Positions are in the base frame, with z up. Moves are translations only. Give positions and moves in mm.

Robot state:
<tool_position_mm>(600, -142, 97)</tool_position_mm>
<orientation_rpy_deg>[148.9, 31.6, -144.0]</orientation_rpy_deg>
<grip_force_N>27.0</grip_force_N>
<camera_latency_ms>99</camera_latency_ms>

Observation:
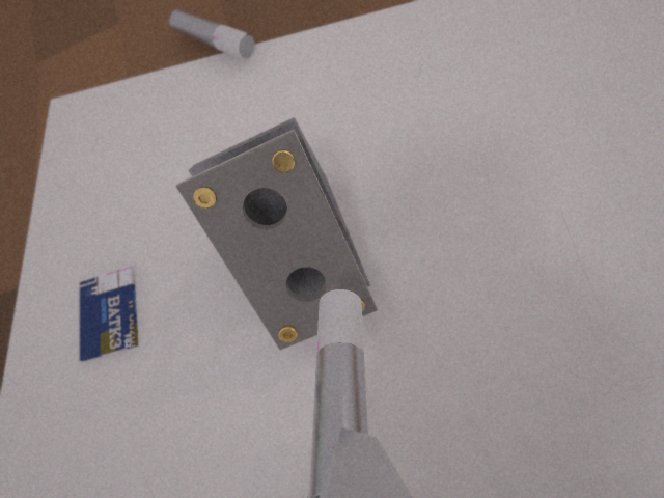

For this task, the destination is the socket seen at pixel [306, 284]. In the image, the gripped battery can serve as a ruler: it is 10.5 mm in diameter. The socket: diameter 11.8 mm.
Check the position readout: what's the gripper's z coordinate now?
97 mm
